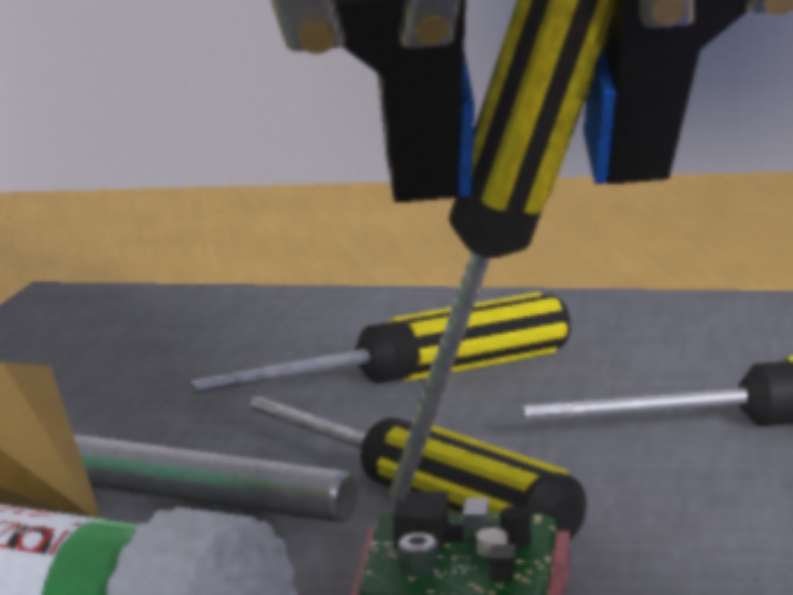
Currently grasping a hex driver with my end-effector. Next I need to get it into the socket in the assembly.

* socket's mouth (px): [417, 540]
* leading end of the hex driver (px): [397, 496]
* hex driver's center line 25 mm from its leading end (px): [442, 365]
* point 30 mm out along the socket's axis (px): [413, 360]
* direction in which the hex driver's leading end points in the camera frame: [-0.25, 0.75, 0.62]
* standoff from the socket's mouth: 7.4 mm
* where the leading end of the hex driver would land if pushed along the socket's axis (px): [398, 539]
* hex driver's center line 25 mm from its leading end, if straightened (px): [393, 344]
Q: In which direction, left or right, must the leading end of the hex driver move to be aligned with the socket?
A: right
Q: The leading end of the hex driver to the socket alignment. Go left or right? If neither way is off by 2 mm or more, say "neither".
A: right
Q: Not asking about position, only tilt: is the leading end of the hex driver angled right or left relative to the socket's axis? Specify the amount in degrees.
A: 17 deg left
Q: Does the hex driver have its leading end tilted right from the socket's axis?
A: no
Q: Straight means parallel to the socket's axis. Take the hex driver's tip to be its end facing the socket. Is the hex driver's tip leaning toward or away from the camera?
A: It's leaning away from the camera.
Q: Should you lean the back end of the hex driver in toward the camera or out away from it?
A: away
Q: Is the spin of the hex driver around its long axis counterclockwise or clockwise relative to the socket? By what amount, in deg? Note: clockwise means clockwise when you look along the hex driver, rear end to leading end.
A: Hard to tell from this view: somewhere between 1 deg clockwise and 54 deg counterclockwise. I'd look again from closer, or from another side.
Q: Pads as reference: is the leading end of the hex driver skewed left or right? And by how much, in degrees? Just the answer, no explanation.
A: 17 deg left
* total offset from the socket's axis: 3.0 mm
